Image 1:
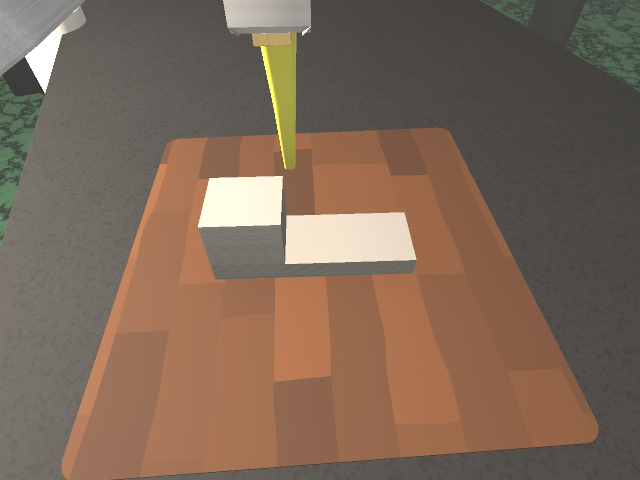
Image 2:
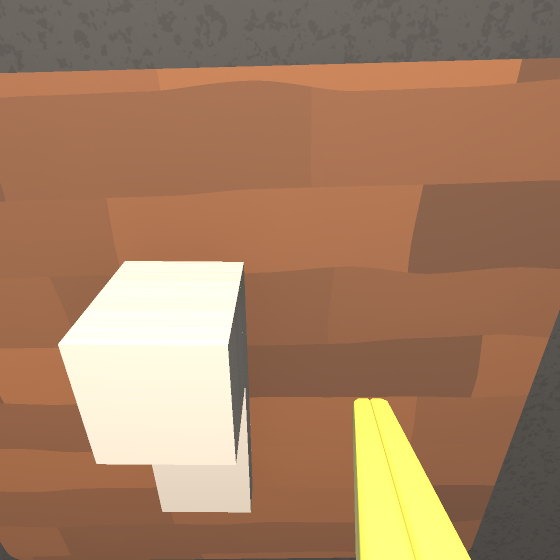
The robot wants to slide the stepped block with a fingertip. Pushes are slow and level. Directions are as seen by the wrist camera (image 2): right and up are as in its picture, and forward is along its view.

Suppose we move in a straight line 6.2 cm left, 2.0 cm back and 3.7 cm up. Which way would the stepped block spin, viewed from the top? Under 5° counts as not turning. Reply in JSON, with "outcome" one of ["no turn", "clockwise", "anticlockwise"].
{"outcome": "anticlockwise"}

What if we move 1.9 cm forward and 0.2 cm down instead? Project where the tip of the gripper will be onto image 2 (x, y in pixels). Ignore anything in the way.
(358, 393)

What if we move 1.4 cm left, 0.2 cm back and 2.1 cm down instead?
(330, 467)
